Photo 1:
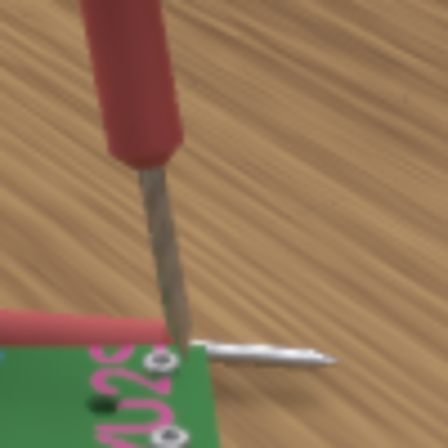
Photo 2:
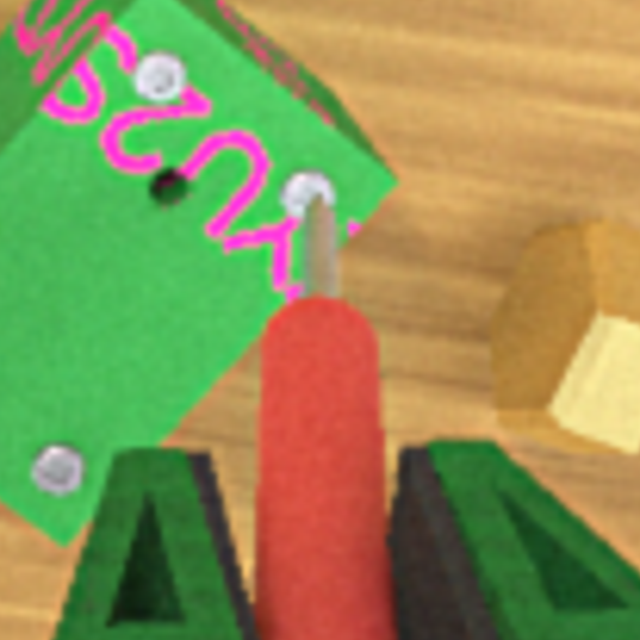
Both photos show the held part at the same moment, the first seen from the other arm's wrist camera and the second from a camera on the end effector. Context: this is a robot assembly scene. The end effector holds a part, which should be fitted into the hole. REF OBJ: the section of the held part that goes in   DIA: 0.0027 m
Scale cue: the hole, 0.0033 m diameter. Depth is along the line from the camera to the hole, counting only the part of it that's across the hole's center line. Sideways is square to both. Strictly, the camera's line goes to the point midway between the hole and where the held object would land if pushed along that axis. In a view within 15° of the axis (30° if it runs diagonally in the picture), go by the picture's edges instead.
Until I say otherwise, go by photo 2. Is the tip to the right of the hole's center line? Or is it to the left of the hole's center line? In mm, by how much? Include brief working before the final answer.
Tip at (318, 196), hole at (170, 190)
Gap along the axis ≈ 8.8 mm
Pushed straight in, it lands at (291, 153)
Its miss has a component of 123.6 px to the right
Scale that way ≈ 12.32 px/mm
Offset = 123.6 / 12.32 = 10.0 mm
Final answer: Right, 10.0 mm
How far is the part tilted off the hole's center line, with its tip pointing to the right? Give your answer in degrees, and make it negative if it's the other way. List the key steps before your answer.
Tip at (318, 196)
50 mm back along its center line: (322, 580)
If it were straight, that would be at (540, 549)
The difference has a component of 205.9 px to the left
At about 17.9 px/mm, that's 205.9 / 17.9 = 11.5 mm
Its tail end leans asin(11.5 / 50) = 13° that way, so its tip points to the right
Final answer: 13
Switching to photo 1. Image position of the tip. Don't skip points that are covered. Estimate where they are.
(185, 361)
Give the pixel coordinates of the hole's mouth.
(103, 404)
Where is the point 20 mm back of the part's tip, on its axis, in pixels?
(152, 181)
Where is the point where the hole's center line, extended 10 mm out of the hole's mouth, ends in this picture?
(104, 326)
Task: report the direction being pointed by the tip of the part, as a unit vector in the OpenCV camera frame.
[0.20, 0.87, 0.45]
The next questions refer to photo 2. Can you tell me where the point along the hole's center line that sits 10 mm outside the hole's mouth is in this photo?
(194, 241)
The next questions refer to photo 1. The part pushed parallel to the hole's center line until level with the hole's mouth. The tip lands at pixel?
(183, 430)
